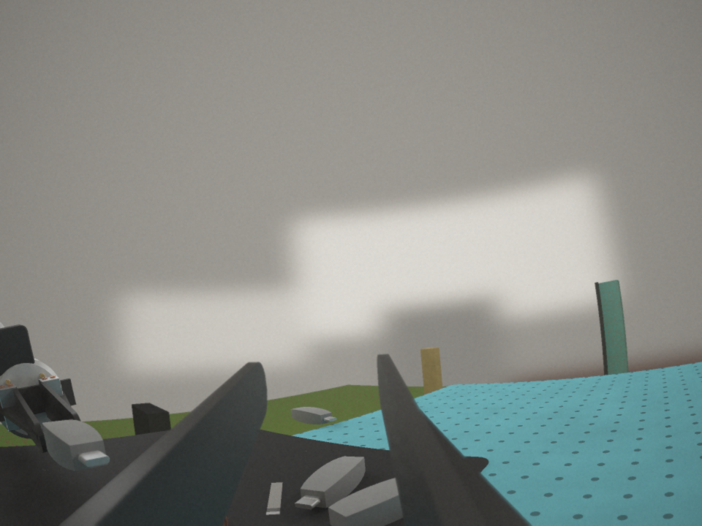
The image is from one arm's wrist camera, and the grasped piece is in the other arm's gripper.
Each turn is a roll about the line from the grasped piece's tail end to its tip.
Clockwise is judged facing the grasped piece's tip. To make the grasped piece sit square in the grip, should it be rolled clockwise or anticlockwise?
Anticlockwise
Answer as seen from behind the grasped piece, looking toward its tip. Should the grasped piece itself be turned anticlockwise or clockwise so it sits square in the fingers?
Clockwise
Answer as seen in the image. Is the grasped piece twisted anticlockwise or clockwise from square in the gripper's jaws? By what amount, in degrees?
7° clockwise
